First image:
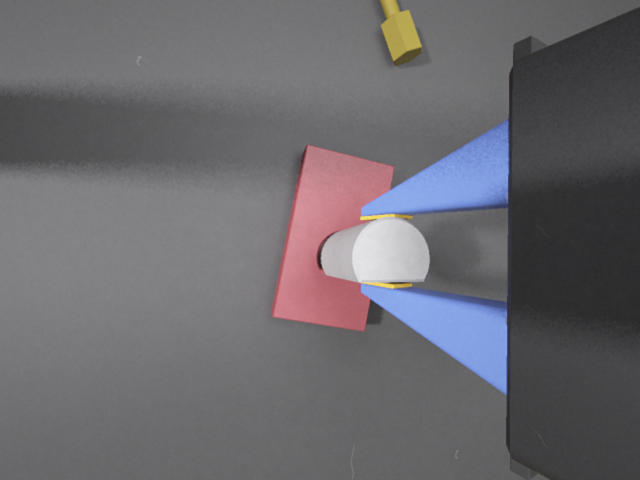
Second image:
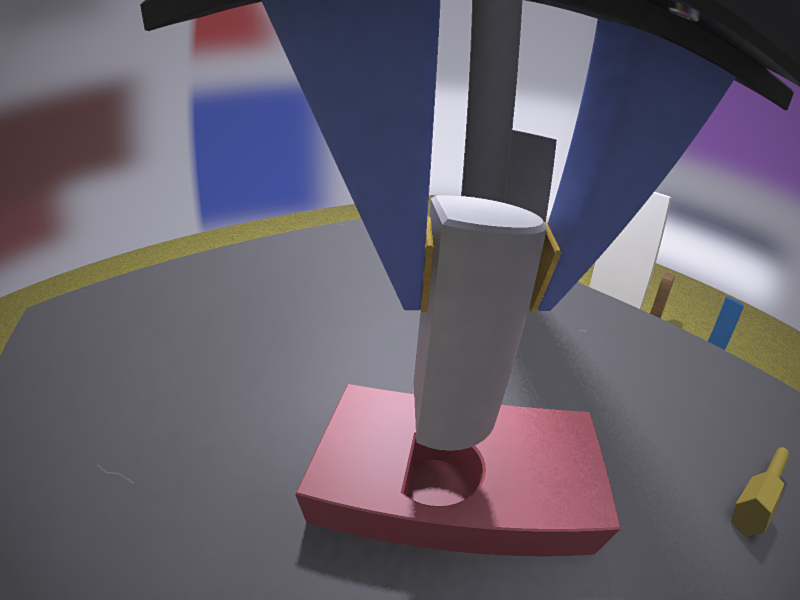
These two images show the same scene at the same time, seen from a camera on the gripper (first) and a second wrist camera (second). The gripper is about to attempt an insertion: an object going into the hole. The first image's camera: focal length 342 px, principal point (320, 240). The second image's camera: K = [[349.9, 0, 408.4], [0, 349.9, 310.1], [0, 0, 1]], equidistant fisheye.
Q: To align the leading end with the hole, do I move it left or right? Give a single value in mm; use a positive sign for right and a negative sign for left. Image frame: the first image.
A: 3
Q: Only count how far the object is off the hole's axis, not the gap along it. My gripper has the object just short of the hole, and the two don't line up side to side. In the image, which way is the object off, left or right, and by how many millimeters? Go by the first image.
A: Left, 3 mm
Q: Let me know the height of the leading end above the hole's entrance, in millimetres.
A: 27 mm
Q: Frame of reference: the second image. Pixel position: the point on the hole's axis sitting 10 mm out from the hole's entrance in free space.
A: (439, 449)
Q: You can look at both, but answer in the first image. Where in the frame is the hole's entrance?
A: (343, 257)
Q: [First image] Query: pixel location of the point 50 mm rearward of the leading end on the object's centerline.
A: (376, 258)
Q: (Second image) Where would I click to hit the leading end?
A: (444, 412)
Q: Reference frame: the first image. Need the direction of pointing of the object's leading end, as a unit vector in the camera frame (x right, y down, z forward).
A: [-0.19, 0.05, 0.98]
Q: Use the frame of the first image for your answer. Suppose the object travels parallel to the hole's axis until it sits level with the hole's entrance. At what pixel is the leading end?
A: (338, 257)
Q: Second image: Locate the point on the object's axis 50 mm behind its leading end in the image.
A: (466, 280)
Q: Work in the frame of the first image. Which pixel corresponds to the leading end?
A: (348, 258)
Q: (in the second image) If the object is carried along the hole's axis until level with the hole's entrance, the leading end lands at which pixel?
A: (436, 458)
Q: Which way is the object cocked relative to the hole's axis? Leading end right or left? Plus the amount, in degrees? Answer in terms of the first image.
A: left, 0.3°
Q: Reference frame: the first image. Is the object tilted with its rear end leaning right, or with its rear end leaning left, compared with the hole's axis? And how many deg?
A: right, 0.3°
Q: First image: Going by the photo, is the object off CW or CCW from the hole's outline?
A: It's off 10.9° CCW.
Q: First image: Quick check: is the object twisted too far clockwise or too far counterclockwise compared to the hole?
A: counterclockwise
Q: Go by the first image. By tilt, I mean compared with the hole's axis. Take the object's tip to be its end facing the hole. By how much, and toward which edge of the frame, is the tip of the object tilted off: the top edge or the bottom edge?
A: 1.6° toward the bottom edge
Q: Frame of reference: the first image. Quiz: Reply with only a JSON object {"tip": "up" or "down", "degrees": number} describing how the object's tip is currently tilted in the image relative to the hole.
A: {"tip": "down", "degrees": 1.6}
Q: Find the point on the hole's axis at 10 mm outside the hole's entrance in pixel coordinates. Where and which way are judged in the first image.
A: (347, 257)
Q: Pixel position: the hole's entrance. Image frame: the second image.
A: (437, 465)
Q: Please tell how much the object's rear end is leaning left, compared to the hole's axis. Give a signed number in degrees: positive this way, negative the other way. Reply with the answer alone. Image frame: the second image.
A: -1.6
